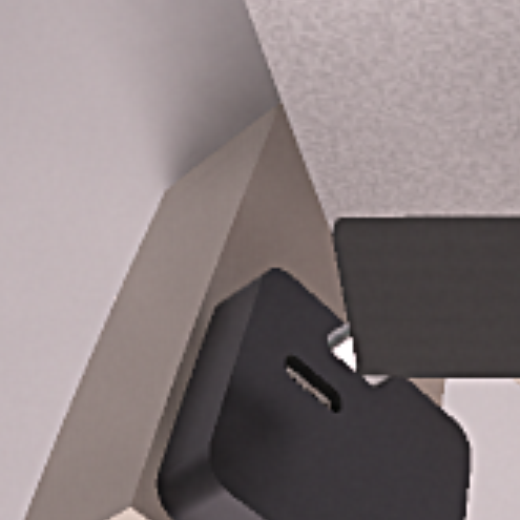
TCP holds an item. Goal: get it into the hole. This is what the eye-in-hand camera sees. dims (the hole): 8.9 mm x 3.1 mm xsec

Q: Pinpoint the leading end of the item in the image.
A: x=353, y=362
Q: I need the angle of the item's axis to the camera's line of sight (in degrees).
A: 58
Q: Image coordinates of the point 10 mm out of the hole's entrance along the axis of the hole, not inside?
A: x=381, y=345
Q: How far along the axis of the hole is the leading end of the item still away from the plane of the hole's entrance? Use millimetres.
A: 6.8 mm
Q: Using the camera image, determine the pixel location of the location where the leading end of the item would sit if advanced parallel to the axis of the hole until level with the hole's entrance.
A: x=308, y=388
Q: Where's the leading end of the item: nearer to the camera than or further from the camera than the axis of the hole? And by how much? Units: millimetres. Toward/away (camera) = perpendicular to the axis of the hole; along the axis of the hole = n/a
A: 1.3 mm nearer
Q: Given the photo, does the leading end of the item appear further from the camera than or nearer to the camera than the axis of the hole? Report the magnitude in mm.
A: 1.3 mm nearer
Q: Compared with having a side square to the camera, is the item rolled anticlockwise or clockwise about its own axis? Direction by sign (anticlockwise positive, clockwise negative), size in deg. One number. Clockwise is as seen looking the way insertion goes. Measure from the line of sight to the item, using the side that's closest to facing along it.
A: 30
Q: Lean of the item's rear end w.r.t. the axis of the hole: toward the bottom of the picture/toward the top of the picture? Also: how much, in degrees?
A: 3° up
